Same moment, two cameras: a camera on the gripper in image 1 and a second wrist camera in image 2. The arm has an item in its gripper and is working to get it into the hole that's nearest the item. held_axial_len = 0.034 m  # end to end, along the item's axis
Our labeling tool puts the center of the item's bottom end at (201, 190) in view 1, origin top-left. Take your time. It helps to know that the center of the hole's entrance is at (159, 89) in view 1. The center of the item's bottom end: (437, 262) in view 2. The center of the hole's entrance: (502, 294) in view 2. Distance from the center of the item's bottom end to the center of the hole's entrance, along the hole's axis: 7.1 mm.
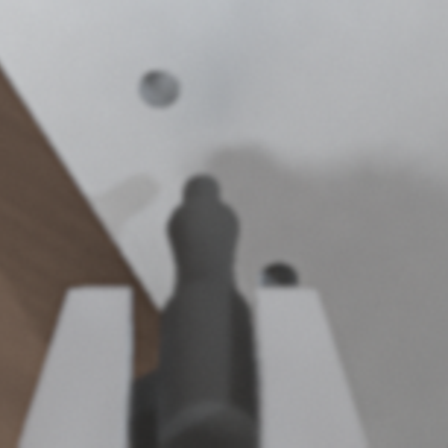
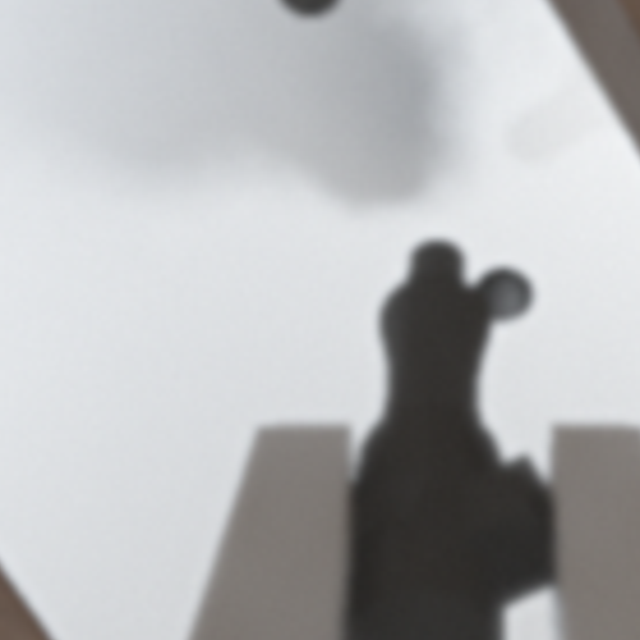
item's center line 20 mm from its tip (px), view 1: (206, 325)
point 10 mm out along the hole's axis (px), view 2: (506, 388)
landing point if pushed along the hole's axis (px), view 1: (201, 150)
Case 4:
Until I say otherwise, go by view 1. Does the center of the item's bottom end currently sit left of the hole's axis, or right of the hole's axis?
right
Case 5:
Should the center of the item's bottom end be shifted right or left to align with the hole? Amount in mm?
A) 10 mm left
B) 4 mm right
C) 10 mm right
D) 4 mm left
D
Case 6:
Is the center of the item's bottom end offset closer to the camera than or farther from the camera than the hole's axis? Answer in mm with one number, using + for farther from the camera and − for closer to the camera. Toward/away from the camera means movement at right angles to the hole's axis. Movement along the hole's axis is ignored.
7
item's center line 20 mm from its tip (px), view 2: (429, 471)
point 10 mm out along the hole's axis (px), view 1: (156, 142)
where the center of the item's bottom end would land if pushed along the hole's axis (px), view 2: (438, 200)
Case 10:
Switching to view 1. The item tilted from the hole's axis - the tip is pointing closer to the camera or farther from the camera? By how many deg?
0 deg
